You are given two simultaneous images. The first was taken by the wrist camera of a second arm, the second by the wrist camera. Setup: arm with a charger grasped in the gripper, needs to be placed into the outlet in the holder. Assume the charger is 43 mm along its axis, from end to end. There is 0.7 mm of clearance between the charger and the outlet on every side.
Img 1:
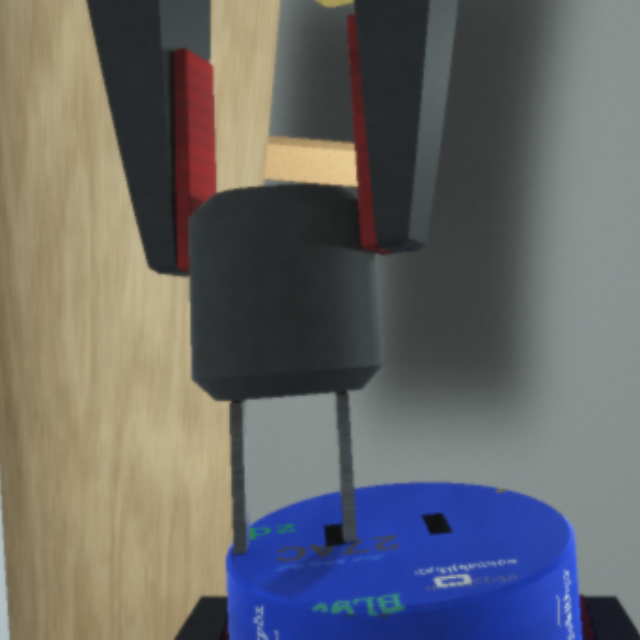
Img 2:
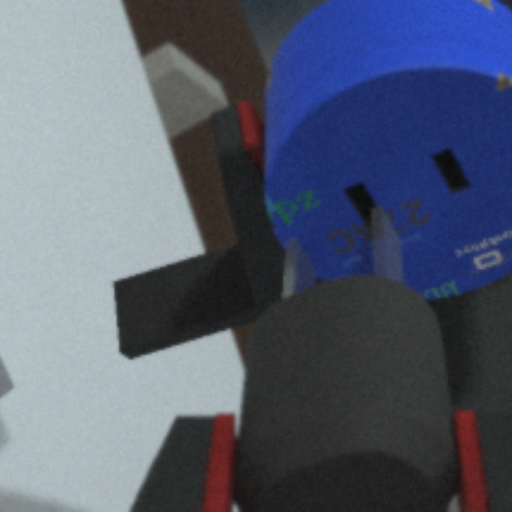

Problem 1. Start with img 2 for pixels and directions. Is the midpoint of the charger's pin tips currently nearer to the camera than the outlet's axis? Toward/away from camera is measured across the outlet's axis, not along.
no

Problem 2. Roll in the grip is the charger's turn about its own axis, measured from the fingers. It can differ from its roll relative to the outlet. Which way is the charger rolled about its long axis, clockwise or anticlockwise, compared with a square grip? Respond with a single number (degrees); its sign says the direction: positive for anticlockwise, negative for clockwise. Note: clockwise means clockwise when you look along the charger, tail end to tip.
24

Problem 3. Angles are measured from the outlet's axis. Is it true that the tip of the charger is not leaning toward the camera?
Yes

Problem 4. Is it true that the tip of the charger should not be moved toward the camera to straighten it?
No

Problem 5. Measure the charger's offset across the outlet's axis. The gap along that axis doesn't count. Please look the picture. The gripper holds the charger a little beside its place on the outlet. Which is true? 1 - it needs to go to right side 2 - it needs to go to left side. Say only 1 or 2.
1

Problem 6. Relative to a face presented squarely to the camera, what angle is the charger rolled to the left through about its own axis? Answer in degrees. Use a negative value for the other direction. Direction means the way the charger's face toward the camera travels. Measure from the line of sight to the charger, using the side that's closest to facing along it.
24

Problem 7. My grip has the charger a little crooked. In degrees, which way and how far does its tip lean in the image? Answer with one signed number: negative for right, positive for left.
-2°

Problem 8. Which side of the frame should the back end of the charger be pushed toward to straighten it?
Right

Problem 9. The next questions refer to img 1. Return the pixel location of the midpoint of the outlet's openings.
[386, 528]

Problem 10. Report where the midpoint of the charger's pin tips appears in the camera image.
[296, 545]

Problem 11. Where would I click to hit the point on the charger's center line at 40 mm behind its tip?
[281, 215]

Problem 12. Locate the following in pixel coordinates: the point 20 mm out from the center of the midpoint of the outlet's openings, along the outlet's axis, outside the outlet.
[377, 368]

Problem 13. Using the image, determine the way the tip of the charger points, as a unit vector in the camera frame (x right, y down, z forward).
[0.07, 0.98, -0.20]

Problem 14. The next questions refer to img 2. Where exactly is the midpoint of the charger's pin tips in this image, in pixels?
[343, 238]

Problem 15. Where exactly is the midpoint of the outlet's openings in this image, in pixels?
[407, 188]

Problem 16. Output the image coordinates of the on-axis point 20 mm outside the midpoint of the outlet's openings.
[426, 305]

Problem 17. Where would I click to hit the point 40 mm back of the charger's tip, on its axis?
[345, 487]

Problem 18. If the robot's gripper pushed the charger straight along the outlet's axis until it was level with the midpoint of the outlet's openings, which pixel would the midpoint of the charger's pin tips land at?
[342, 235]

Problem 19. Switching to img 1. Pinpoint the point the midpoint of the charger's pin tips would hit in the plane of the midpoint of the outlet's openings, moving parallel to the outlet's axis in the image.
[296, 549]
